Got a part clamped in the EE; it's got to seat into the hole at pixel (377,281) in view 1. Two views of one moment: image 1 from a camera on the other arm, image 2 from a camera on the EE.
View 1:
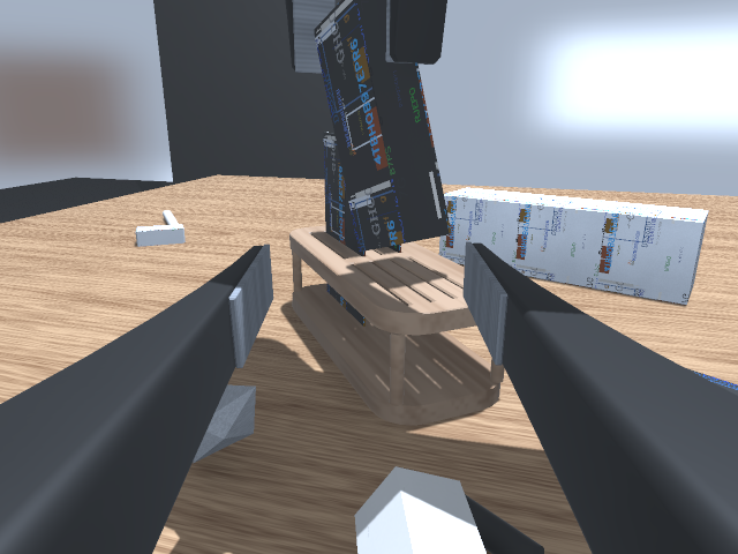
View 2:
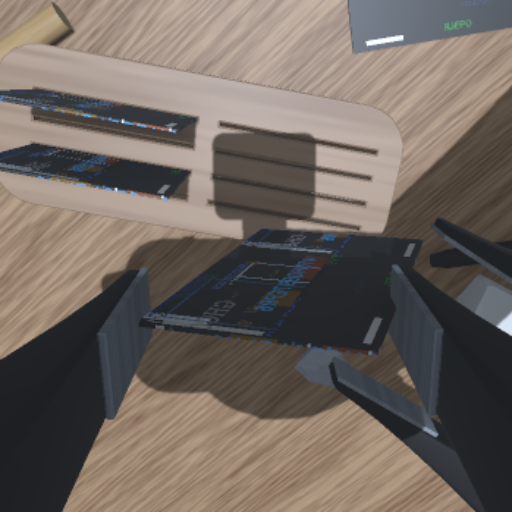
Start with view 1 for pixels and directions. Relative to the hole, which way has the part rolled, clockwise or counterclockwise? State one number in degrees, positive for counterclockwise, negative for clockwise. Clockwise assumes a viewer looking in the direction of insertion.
11
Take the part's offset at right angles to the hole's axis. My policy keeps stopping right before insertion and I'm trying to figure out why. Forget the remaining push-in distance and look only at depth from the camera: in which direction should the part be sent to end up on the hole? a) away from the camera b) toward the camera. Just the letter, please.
a
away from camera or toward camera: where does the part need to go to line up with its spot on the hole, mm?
away from camera, 15.9 mm
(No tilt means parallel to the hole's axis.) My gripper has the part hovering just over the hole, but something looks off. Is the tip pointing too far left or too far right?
Too far right.
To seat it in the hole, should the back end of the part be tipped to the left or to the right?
right
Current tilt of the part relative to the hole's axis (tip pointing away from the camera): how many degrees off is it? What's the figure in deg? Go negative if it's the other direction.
-14
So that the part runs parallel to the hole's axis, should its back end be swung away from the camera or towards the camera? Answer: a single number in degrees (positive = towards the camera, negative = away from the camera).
14
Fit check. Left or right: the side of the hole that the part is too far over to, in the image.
Right
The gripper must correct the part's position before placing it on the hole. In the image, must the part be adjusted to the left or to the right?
To the left
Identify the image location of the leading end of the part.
(399, 244)
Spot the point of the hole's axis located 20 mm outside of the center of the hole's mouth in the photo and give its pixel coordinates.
(377, 230)
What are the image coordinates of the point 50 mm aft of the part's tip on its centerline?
(370, 99)
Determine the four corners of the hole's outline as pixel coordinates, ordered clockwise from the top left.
(351, 263), (354, 263), (409, 303), (406, 303)
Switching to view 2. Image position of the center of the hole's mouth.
(284, 215)
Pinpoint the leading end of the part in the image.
(339, 235)
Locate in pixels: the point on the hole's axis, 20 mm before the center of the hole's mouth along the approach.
(286, 227)
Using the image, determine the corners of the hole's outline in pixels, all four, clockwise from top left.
(211, 201), (357, 226), (356, 230), (211, 204)
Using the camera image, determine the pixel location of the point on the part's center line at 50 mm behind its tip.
(297, 284)
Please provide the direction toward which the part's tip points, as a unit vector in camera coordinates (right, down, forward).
[0.31, -0.35, 0.88]
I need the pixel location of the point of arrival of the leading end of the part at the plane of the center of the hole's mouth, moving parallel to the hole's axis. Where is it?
(334, 223)
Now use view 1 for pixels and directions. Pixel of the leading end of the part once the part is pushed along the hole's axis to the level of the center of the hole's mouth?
(398, 295)
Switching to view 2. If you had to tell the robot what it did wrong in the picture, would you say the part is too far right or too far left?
I'd say it's too far right.
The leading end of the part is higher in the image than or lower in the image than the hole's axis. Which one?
lower
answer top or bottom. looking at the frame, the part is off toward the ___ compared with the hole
bottom
